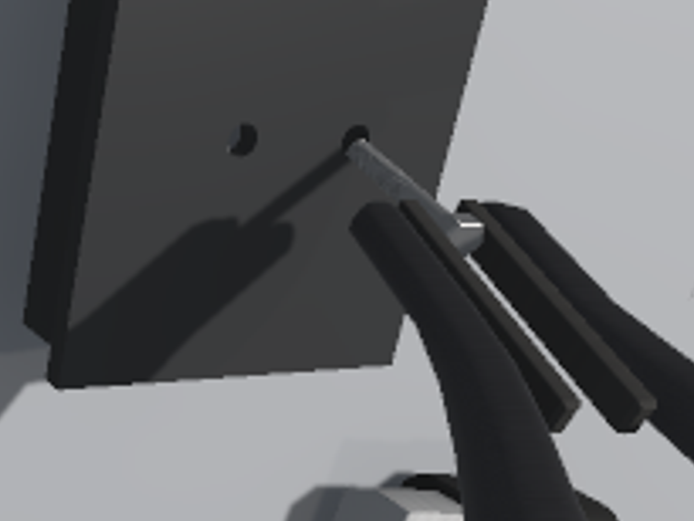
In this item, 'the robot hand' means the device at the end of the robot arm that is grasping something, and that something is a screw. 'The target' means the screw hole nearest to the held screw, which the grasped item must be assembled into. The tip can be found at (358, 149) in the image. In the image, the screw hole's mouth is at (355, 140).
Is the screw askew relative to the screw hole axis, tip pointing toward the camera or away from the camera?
Away

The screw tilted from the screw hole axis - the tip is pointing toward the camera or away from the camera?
Away

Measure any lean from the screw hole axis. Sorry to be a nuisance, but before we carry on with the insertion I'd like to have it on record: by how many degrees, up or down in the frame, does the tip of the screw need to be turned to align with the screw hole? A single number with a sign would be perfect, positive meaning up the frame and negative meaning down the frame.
-16.7°

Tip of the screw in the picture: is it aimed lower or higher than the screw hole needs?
higher

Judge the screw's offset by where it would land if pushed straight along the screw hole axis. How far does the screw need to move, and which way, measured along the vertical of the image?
1.0 mm toward the top

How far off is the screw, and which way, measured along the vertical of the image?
1.0 mm toward the bottom
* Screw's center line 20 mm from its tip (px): (449, 229)
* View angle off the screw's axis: 41.1°
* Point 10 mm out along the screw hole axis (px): (419, 158)
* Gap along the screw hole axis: 0.7 mm
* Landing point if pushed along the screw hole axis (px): (353, 148)
